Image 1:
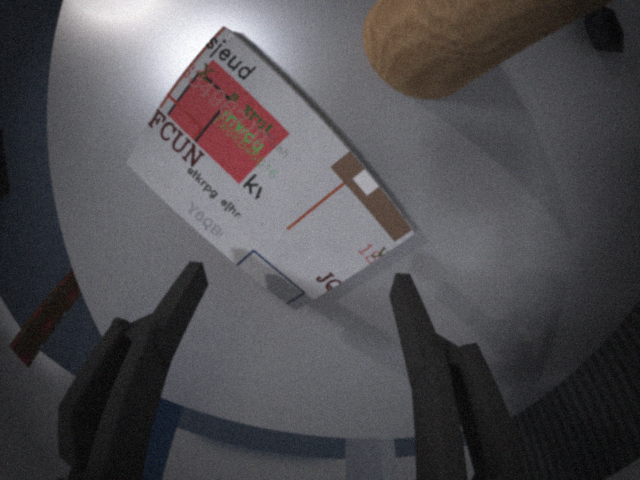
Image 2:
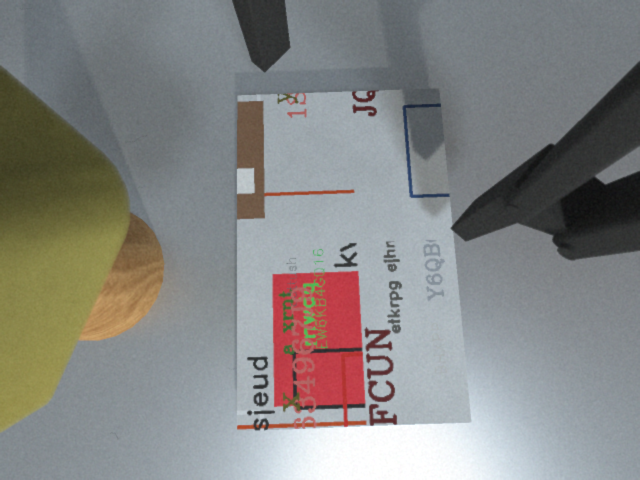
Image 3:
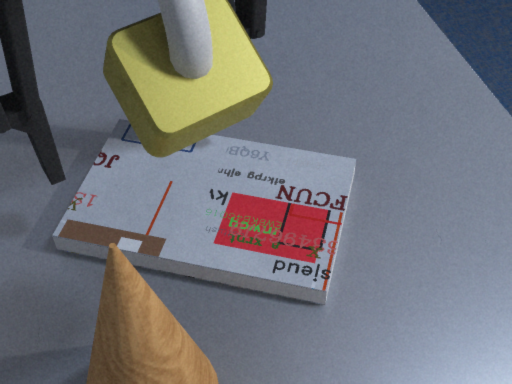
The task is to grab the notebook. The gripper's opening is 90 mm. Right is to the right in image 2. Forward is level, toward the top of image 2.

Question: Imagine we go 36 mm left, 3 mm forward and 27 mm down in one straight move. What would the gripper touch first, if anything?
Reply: The cone
